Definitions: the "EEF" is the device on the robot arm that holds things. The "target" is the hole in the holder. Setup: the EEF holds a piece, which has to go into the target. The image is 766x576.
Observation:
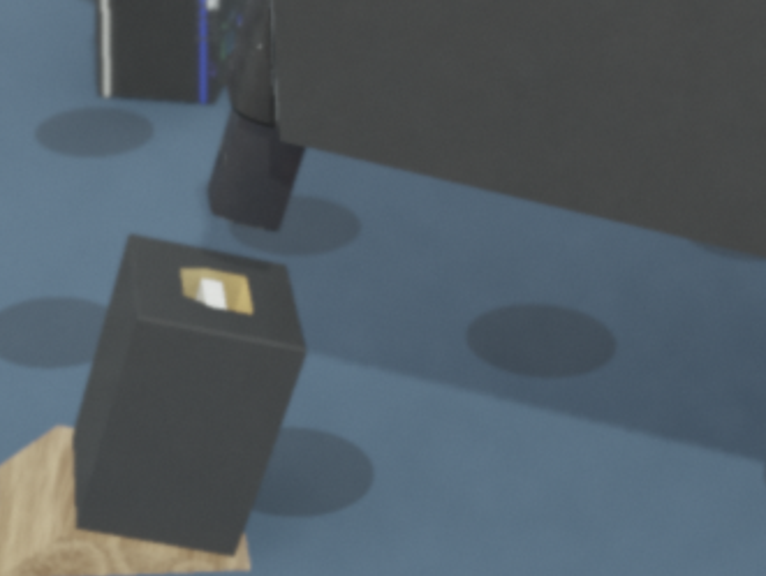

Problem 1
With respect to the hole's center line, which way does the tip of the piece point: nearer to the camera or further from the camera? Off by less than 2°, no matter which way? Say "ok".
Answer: ok
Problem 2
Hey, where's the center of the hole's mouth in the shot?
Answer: (216,288)
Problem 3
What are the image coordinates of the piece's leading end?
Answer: (241,209)
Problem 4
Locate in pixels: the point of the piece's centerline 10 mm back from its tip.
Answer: (268,123)
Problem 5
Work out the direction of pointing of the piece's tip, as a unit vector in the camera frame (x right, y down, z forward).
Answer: [-0.22, 0.79, 0.58]
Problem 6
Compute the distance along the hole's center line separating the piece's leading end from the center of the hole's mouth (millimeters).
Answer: 10 mm
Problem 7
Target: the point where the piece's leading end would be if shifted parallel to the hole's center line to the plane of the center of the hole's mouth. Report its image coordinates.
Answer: (216,288)
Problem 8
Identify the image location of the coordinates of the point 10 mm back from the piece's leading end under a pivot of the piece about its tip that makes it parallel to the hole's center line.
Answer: (268,123)
